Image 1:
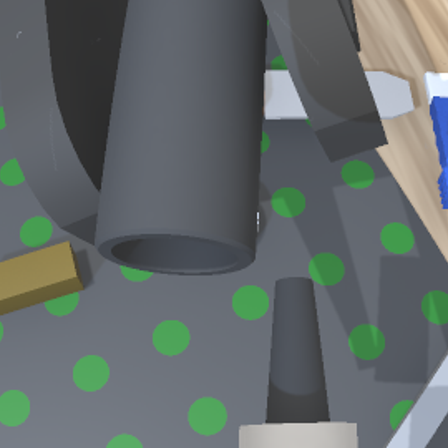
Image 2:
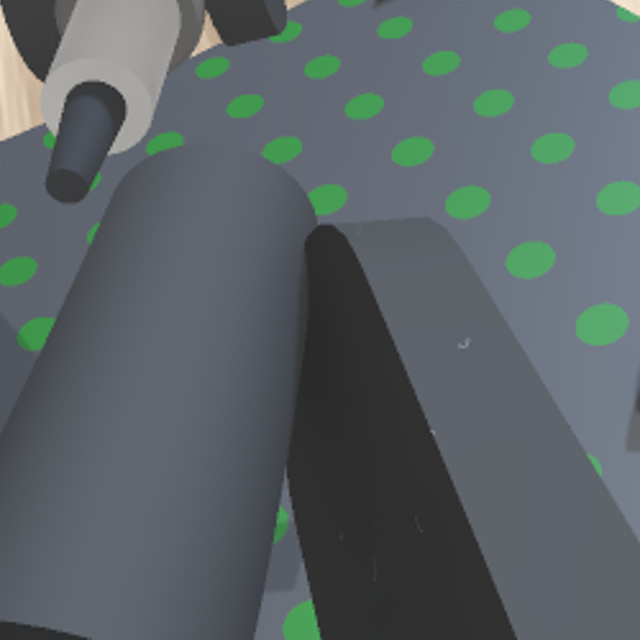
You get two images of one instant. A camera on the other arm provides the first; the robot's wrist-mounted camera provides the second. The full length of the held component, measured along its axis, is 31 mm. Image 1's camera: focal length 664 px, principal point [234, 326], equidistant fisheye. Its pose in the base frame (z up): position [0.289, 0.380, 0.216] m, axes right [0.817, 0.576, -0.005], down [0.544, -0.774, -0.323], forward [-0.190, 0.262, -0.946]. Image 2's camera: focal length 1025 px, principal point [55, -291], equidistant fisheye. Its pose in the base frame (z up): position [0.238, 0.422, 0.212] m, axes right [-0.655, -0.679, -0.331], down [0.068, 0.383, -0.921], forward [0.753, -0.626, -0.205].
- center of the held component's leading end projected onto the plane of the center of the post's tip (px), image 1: [174, 293]
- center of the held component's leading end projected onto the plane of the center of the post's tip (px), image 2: [216, 201]
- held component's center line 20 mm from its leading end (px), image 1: [195, 30]
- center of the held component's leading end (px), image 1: [174, 256]
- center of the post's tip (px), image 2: [66, 186]
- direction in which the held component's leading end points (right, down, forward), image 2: [0.28, -0.13, 0.95]
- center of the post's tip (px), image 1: [294, 281]
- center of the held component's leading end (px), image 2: [212, 228]
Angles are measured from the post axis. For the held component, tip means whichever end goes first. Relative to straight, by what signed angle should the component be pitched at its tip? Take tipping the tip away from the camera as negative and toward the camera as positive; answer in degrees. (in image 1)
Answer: +2°
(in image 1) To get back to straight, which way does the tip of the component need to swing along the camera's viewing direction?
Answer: Toward the camera
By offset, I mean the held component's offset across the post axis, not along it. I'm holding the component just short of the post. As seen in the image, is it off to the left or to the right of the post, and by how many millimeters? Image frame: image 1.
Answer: To the left, 8.5 mm
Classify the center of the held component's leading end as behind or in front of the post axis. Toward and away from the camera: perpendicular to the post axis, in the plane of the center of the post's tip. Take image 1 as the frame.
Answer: behind
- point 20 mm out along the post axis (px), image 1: [283, 39]
